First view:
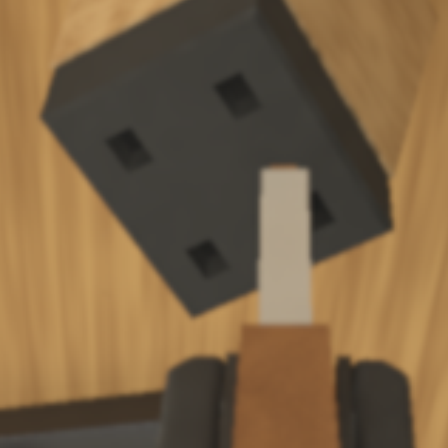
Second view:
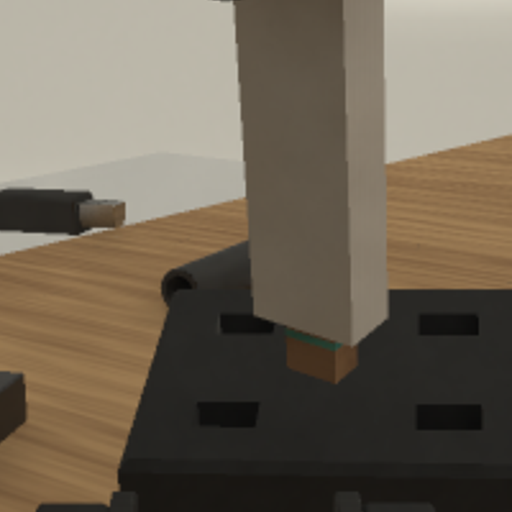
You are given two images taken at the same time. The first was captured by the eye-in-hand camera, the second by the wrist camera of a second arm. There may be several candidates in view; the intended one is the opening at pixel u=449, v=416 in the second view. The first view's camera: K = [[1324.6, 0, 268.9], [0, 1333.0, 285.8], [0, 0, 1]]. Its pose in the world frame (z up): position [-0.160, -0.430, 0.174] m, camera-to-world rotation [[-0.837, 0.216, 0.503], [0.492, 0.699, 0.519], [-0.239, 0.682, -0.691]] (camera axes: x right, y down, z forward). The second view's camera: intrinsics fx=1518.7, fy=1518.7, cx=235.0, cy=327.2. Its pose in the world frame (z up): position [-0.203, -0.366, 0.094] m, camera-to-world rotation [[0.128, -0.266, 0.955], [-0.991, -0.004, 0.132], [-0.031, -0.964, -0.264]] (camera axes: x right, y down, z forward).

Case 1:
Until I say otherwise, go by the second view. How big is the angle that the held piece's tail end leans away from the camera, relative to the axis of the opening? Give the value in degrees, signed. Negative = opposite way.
-1
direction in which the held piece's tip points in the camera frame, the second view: [0.06, 0.86, 0.51]
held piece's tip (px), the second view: (322, 367)
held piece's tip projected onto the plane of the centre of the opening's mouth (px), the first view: (284, 159)
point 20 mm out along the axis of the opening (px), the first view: (230, 191)

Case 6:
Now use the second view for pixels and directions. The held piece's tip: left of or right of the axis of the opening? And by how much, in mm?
left, 10 mm

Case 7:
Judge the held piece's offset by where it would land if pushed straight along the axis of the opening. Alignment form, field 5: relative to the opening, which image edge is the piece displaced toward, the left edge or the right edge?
Left edge
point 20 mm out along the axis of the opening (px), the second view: (451, 192)

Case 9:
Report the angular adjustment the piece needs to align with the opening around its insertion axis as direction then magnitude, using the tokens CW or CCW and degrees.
CCW 30

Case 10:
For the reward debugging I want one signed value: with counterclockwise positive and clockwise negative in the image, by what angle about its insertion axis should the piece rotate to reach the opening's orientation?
30°
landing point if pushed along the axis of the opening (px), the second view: (324, 419)
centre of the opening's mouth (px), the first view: (237, 96)
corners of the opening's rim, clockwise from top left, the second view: (416, 403), (481, 404), (482, 430), (415, 429)
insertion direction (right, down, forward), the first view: [0.02, -0.61, 0.80]

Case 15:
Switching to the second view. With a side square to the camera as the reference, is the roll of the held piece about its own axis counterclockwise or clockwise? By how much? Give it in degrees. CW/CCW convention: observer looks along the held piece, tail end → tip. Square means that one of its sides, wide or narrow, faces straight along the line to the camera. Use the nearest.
clockwise, 35 degrees
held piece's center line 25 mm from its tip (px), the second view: (310, 73)
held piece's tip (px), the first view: (283, 182)
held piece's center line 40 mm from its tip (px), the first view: (284, 414)

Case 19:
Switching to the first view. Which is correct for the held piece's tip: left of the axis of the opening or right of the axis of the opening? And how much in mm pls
right, 6 mm
